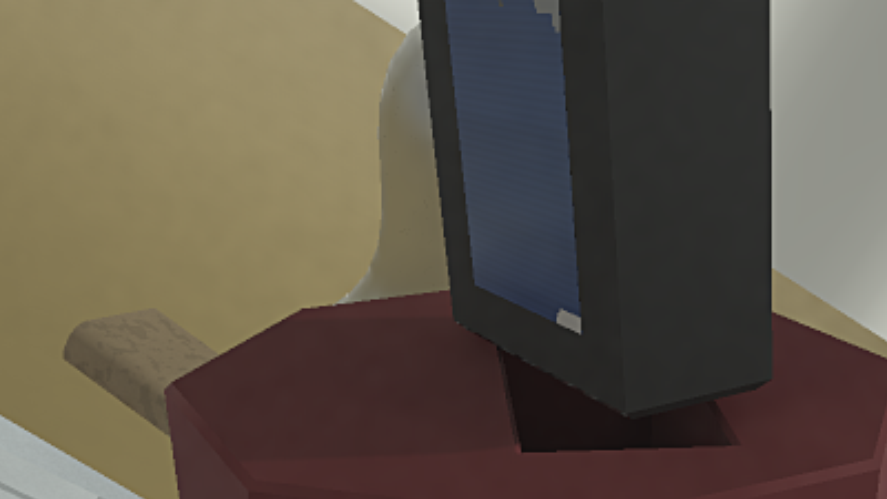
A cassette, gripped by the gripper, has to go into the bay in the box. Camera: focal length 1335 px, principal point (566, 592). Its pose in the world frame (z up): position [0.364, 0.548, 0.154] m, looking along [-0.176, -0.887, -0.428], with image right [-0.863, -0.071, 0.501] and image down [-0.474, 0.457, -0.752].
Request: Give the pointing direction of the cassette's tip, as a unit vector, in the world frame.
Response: [-0.57, 0.01, -0.82]
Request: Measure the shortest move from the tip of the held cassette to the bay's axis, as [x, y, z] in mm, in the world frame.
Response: [-0.1, -0.3, 0.1]
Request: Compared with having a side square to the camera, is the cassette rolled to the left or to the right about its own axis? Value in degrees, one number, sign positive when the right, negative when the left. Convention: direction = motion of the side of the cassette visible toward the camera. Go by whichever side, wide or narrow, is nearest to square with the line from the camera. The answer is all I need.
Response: 27
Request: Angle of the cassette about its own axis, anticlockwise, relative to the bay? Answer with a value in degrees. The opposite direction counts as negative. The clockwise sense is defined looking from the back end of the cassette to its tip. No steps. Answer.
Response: 21
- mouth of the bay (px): (598, 370)
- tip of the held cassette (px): (597, 356)
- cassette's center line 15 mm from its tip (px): (584, 159)
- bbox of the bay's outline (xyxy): [495, 310, 734, 450]
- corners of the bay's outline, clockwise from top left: (495, 314), (655, 310), (734, 443), (522, 450)
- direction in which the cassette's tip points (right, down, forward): [0.07, 0.89, 0.44]
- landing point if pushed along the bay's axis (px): (597, 371)
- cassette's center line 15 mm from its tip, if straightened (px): (600, 159)
